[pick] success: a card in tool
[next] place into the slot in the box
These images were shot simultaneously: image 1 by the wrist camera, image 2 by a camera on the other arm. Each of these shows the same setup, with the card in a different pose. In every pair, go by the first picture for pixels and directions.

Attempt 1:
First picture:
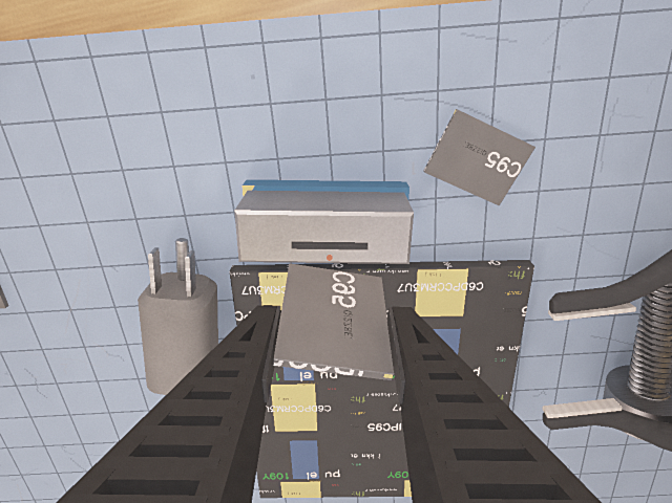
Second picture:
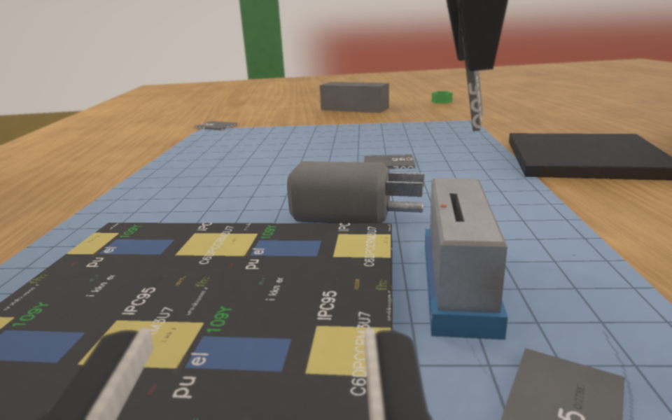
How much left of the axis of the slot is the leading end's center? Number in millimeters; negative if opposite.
-1.8
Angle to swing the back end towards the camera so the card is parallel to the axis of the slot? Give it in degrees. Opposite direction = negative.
10
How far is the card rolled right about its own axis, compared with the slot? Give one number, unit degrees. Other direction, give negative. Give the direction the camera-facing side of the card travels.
10
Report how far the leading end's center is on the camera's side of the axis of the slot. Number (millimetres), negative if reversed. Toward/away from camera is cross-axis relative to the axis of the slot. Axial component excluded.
4.8
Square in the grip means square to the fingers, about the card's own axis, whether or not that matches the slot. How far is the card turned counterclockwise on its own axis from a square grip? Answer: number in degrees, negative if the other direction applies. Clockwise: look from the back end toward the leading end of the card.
-10
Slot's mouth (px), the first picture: [329, 245]
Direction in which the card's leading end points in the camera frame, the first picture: [0.01, -0.56, 0.83]
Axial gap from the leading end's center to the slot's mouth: 28.4 mm

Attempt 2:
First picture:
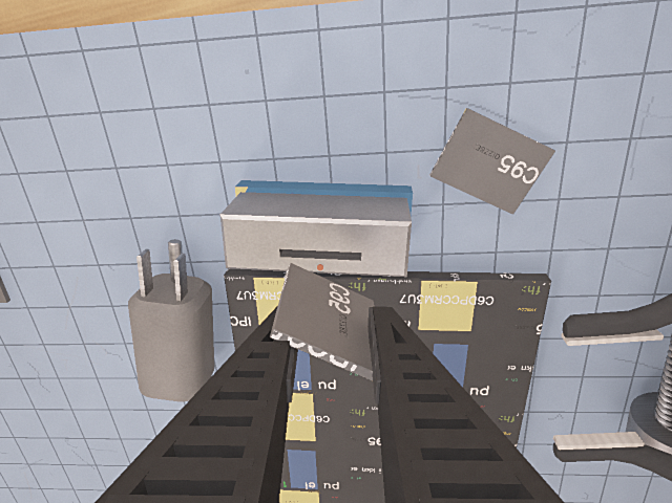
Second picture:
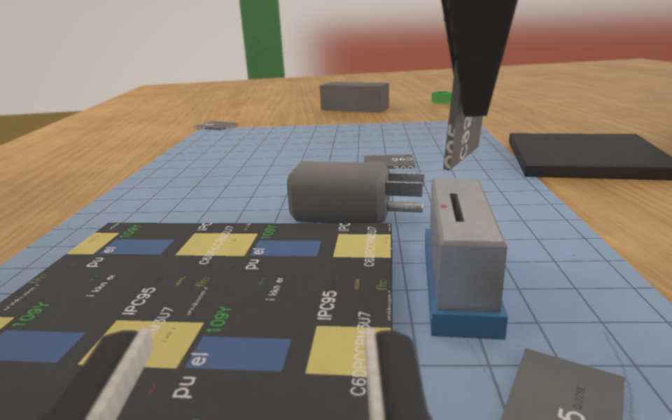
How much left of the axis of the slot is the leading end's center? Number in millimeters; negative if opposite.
-4.7
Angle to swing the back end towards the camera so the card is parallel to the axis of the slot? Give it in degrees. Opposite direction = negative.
-4
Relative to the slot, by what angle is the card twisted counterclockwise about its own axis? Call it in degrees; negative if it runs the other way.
-26
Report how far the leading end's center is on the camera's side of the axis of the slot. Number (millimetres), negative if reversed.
1.1
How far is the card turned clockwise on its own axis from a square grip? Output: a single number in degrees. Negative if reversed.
26
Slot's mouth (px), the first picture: [320, 254]
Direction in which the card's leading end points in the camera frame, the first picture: [0.00, -0.37, 0.93]
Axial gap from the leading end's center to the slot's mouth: 17.9 mm
